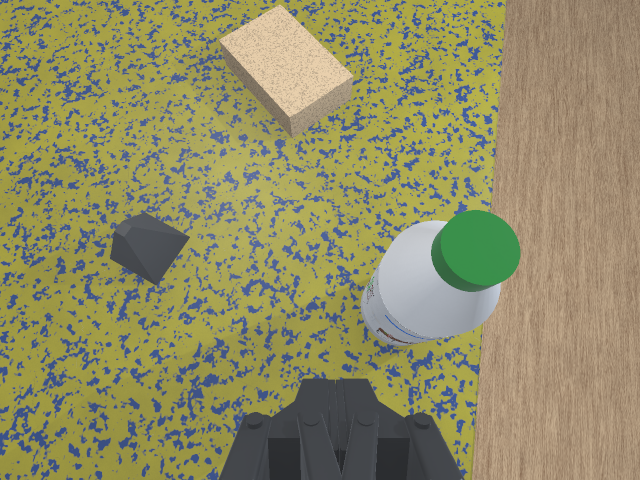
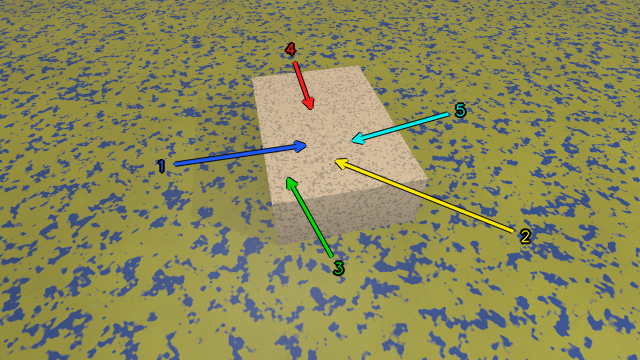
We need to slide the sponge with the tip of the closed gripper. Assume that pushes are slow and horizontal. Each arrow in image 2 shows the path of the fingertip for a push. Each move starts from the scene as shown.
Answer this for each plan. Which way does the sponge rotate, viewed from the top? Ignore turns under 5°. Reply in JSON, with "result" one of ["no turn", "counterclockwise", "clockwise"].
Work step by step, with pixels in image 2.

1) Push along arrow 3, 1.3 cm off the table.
Center of mass: (324, 141)
Path: (331, 255) to (288, 179)
Looking along the push, its line passes 2.9 cm left of the center of mass.
Pushing on the left turns it clockwise.
Answer: {"result": "clockwise"}

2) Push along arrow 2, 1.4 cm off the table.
Center of mass: (324, 141)
Path: (512, 230) to (337, 161)
Looking along the push, its line passes 1.0 cm left of the center of mass.
Pushing on the left turns it clockwise.
Answer: {"result": "clockwise"}
